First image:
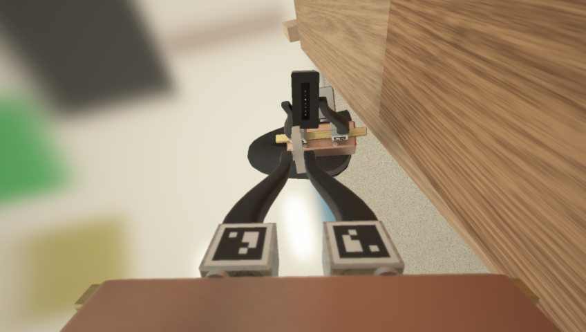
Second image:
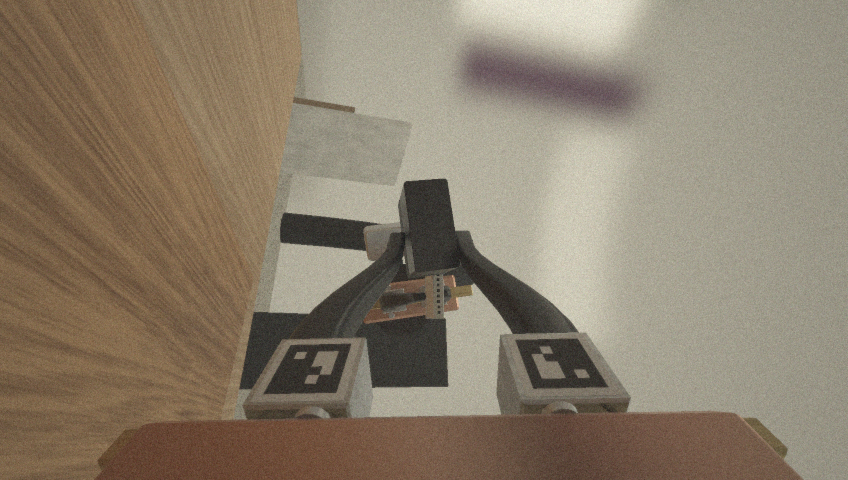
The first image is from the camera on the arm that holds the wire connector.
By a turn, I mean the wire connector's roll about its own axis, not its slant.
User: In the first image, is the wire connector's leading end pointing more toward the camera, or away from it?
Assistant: away

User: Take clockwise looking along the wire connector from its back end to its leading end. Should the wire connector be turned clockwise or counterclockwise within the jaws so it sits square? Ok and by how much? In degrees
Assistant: clockwise, 7°

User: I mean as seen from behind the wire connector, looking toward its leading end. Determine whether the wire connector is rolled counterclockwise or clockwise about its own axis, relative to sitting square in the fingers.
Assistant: counterclockwise

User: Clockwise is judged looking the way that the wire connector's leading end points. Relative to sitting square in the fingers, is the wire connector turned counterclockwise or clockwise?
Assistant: counterclockwise

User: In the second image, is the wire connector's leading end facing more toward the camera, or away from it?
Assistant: toward

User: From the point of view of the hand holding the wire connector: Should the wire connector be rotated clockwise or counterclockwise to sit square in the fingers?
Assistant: clockwise
